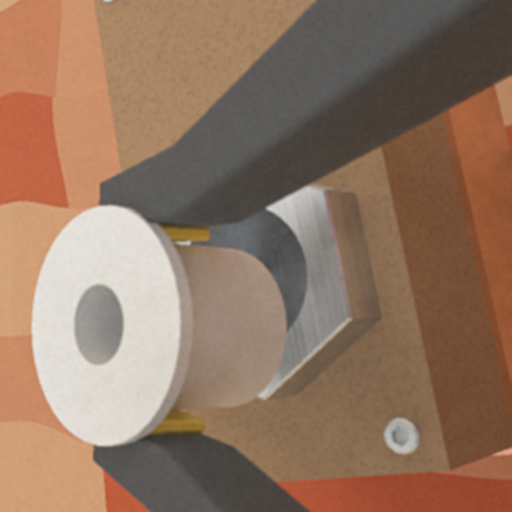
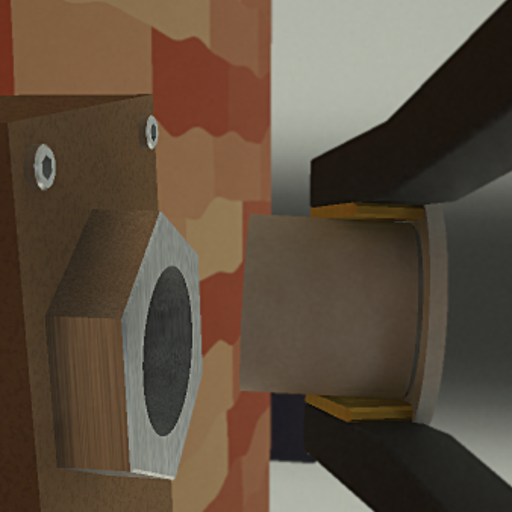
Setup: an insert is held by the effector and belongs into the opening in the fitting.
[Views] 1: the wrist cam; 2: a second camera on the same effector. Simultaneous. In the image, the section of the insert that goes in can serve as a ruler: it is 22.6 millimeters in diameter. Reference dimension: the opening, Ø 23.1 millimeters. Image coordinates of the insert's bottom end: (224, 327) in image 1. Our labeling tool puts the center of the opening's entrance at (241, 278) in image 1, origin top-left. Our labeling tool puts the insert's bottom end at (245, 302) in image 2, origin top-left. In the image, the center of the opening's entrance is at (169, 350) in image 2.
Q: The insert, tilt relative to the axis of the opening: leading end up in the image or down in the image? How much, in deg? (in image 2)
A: 0.9 deg up

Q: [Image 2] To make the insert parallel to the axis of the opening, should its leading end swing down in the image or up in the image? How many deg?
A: 0.9 deg down
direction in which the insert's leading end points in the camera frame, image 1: [0.81, 0.05, 0.59]
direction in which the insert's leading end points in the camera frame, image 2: [-1.00, -0.05, 0.00]
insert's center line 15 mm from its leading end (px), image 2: (362, 308)

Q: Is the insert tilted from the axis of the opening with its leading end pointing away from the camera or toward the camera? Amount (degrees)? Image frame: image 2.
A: 9.6 deg toward

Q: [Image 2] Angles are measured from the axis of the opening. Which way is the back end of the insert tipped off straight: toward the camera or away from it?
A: The back end is tipped away from the camera.
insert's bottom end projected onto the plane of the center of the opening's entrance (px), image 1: (267, 325)
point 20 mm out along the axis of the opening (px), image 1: (161, 275)

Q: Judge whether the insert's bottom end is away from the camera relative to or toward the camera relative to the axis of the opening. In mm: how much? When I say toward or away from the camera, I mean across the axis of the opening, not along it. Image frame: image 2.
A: 5.5 mm toward

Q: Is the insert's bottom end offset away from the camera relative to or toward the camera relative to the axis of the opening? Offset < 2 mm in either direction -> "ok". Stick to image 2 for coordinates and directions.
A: toward
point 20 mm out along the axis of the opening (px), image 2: (315, 356)
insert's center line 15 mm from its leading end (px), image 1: (145, 325)
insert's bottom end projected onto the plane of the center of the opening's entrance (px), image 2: (160, 299)

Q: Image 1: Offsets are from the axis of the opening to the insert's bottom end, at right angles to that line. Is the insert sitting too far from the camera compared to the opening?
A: No

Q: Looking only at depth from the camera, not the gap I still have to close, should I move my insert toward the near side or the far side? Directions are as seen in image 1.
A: Toward the far side.

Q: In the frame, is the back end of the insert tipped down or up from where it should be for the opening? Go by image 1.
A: up
